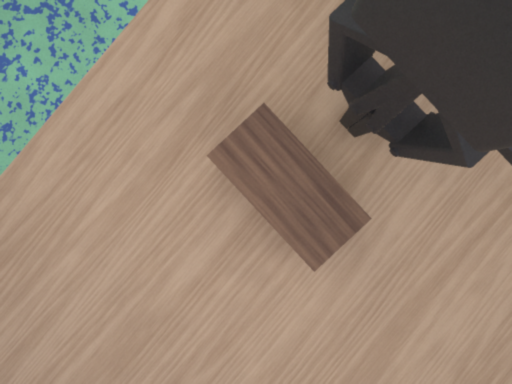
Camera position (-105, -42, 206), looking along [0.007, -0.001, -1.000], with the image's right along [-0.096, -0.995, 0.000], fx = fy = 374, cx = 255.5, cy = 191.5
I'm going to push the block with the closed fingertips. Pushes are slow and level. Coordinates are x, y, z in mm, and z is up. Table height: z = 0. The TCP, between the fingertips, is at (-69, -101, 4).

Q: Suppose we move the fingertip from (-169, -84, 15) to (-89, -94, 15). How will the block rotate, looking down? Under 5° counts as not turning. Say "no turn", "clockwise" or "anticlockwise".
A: anticlockwise
